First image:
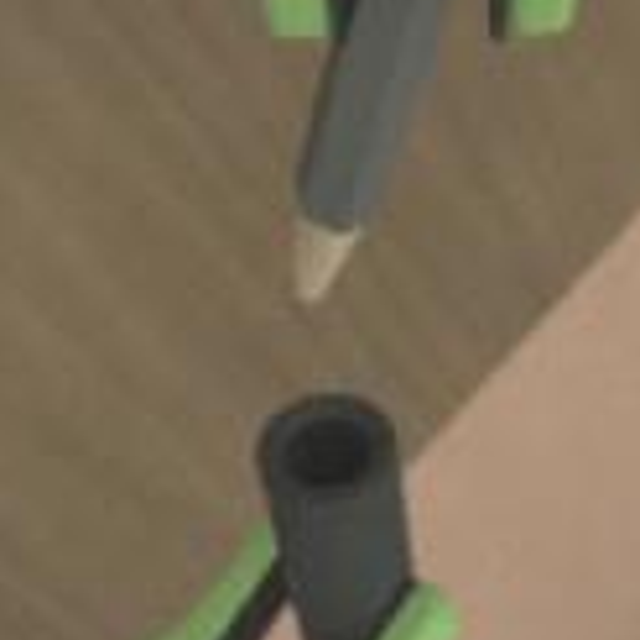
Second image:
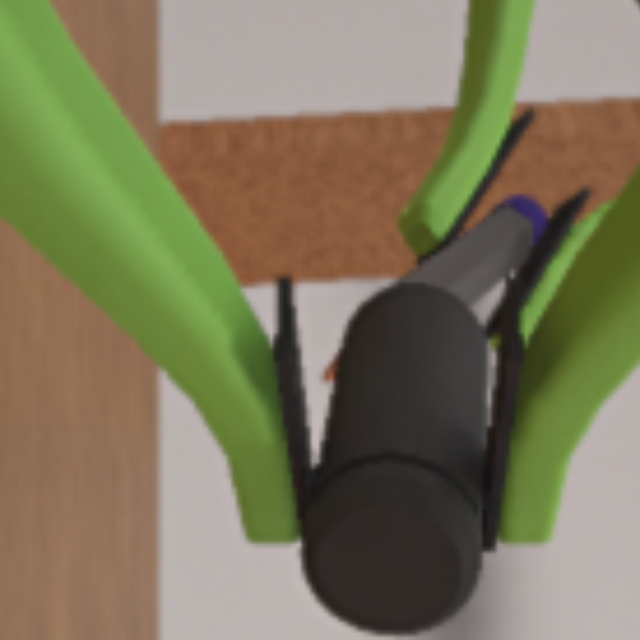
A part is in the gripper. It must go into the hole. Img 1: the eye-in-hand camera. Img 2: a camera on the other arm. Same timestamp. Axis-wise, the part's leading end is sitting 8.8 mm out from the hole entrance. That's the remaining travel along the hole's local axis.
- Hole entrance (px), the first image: (326, 446)
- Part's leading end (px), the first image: (299, 319)
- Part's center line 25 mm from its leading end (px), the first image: (336, 197)
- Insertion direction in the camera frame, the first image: [0.06, 0.62, 0.78]
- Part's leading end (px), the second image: (324, 378)
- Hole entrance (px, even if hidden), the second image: (414, 357)
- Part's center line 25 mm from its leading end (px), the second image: (394, 325)
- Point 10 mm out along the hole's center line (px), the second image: (419, 321)
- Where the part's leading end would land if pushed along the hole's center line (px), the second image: (318, 411)
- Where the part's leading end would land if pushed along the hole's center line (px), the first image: (308, 364)
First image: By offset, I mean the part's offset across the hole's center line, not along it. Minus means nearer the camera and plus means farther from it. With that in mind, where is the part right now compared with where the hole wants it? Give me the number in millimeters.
+14 mm
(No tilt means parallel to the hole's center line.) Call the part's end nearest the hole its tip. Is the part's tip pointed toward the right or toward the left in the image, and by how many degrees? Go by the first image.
Toward the left, 16°
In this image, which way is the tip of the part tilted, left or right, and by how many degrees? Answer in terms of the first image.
Left, 16 degrees
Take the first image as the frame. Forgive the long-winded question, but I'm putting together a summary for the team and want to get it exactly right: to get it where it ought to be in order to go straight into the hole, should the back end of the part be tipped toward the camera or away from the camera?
Away
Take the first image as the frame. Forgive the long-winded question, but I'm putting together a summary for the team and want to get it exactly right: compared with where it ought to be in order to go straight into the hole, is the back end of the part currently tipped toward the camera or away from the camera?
Toward
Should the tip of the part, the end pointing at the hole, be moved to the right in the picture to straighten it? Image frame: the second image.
Yes
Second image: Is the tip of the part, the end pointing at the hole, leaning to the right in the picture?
No
